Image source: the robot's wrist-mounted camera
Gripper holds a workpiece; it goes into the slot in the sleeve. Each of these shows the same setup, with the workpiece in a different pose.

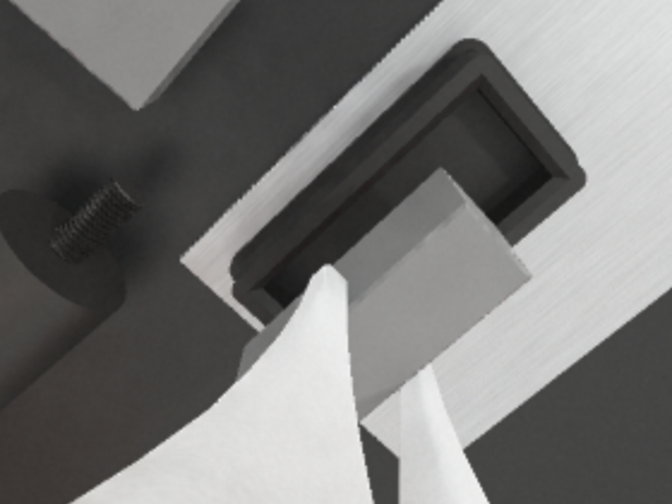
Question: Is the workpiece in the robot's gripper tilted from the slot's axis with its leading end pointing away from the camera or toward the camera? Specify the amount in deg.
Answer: Away, 0.6°

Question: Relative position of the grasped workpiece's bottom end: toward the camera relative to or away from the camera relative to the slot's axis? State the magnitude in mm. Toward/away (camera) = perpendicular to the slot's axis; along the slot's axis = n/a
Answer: Away, 6.1 mm

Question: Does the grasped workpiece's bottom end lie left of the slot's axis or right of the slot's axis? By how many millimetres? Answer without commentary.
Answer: Left, 8.9 mm
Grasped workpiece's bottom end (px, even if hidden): (368, 288)

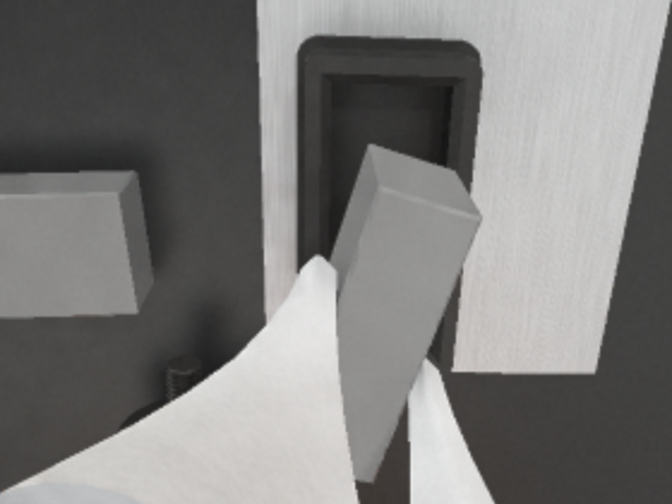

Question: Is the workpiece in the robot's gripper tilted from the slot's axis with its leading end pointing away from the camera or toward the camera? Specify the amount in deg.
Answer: Away, 0.5°

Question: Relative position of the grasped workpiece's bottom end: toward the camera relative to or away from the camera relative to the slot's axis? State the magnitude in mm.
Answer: Away, 4.7 mm

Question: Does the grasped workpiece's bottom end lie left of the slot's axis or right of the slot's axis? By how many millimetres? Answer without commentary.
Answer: Left, 5.2 mm
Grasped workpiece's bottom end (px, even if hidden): (366, 282)

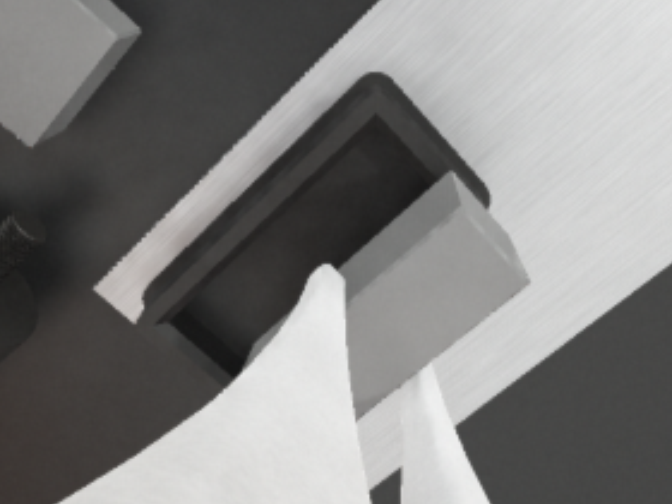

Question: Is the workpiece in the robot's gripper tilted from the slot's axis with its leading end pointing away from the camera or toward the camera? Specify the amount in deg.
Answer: Away, 2.6°

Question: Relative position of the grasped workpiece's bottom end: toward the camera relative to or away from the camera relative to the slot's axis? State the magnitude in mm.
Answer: Away, 0.8 mm

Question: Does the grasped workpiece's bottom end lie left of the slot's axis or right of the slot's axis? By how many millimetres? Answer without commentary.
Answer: Right, 13.7 mm
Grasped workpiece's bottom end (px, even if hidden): (377, 289)

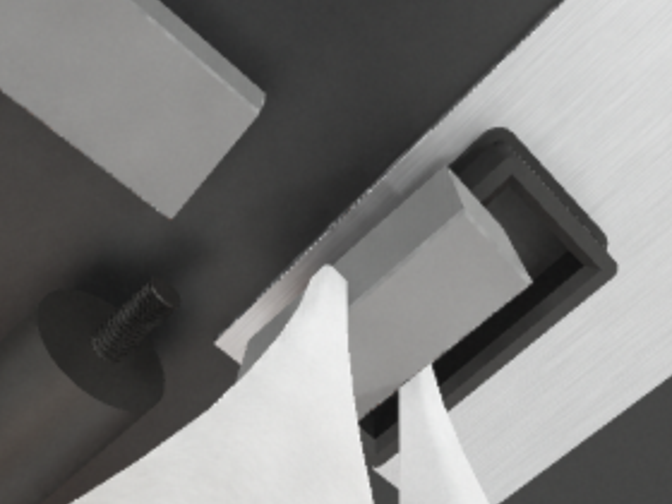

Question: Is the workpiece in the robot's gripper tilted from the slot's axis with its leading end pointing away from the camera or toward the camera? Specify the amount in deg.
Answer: Away, 1.7°

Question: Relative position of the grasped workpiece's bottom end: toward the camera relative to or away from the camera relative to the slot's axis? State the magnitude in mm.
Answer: Toward, 12.7 mm

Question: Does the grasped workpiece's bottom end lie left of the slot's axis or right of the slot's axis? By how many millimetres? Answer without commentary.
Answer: Left, 11.3 mm
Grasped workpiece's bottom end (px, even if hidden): (371, 284)

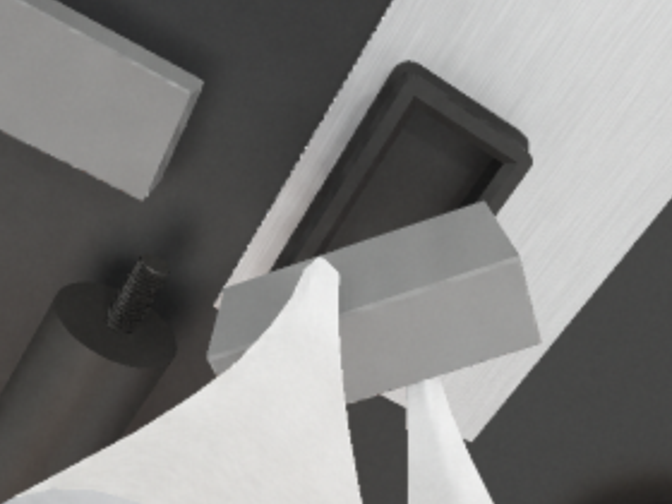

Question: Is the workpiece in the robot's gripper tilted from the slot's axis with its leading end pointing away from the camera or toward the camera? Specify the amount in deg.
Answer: Toward, 1.7°

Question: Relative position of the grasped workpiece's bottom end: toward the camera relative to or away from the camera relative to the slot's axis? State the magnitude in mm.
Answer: Toward, 4.0 mm

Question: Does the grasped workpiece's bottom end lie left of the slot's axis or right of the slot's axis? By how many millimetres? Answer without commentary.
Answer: Left, 5.5 mm
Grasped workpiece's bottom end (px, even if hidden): (365, 281)
